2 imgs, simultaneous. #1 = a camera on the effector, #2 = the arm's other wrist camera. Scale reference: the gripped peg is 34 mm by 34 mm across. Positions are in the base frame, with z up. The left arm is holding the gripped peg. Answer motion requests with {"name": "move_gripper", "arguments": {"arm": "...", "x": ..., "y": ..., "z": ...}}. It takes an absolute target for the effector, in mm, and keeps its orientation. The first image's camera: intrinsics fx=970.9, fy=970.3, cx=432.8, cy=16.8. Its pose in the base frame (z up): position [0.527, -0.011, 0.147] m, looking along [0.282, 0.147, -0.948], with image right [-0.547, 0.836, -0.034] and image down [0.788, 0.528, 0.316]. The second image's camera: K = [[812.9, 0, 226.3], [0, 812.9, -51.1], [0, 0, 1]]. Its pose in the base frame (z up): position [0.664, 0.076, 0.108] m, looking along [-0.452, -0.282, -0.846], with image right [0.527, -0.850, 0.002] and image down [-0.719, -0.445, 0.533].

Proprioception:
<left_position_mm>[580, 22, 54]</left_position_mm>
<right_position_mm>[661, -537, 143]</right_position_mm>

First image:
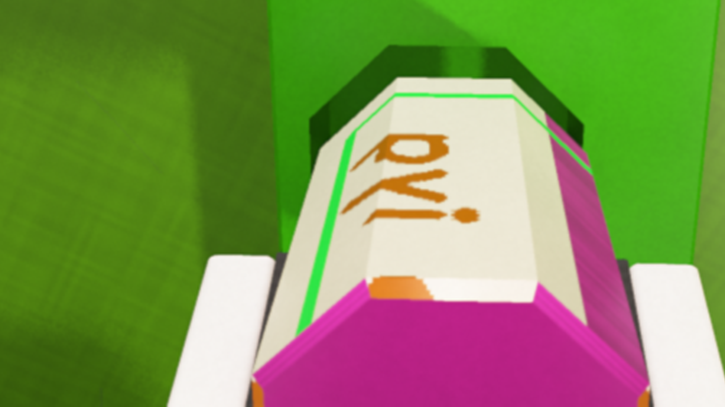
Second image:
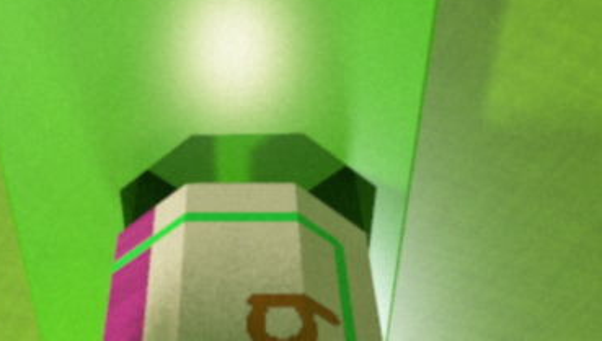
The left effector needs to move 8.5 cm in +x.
{"name": "move_gripper", "arguments": {"arm": "left", "x": 665, "y": 22, "z": 54}}
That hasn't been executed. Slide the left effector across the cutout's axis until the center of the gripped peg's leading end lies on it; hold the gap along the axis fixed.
{"name": "move_gripper", "arguments": {"arm": "left", "x": 581, "y": 21, "z": 54}}
